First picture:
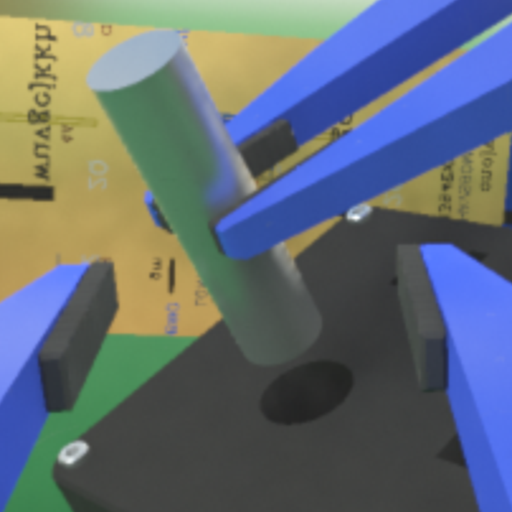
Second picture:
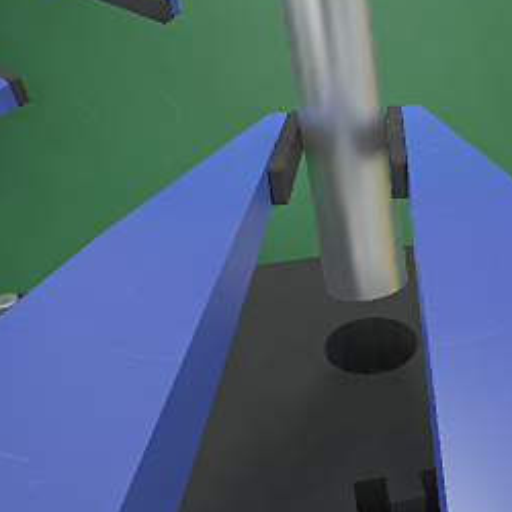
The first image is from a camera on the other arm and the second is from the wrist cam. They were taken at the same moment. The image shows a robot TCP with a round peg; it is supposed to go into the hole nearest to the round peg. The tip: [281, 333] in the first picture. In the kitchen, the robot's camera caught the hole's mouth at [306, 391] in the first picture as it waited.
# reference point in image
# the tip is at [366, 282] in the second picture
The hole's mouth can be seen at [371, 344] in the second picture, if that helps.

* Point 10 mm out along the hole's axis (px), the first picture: [287, 345]
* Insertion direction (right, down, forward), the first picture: [0.30, 0.79, 0.54]
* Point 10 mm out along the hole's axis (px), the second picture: [367, 296]
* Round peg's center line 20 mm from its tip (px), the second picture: [351, 172]
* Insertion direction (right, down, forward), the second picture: [0.05, 0.93, 0.36]
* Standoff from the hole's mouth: 13 mm
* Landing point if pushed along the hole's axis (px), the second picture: [371, 343]
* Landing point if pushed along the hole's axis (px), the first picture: [305, 392]

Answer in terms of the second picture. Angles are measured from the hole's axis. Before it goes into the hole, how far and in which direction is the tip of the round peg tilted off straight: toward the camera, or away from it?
7.5° toward the camera

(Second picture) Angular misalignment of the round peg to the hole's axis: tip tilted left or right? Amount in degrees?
3.7° right

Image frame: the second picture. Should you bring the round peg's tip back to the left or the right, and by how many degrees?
The left, 3.7°

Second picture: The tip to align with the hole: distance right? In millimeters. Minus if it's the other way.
0
